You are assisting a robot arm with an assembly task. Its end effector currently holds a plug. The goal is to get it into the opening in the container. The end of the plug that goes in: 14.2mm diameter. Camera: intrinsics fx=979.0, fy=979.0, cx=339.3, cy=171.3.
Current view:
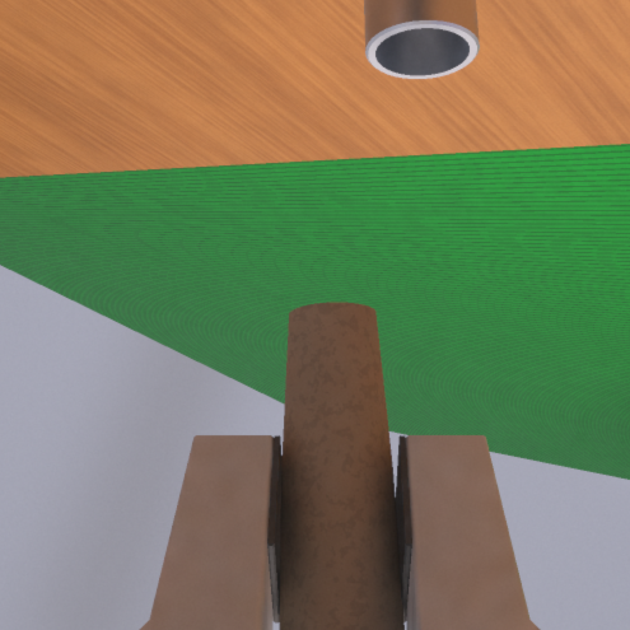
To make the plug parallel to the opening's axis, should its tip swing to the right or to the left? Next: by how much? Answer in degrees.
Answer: Right, 1°

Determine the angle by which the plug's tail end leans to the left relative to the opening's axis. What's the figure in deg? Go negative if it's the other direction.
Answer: -1

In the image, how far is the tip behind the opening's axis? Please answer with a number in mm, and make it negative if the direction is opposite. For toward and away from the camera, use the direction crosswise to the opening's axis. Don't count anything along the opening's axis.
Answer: -1.9

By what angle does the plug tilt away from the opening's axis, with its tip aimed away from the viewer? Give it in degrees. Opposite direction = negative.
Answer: 0

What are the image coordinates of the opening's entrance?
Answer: [422, 52]

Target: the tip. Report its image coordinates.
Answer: [332, 314]

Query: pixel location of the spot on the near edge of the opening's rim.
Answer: [423, 28]

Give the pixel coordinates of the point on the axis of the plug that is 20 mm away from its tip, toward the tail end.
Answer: [337, 468]

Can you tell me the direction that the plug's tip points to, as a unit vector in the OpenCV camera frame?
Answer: [-0.03, -0.92, 0.39]

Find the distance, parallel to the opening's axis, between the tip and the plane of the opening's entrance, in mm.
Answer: 40.8 mm

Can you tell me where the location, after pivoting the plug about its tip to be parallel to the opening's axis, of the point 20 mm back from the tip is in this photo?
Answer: [334, 468]

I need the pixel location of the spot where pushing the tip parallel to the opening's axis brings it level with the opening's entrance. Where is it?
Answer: [329, 50]

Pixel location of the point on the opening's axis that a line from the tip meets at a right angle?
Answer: [436, 314]
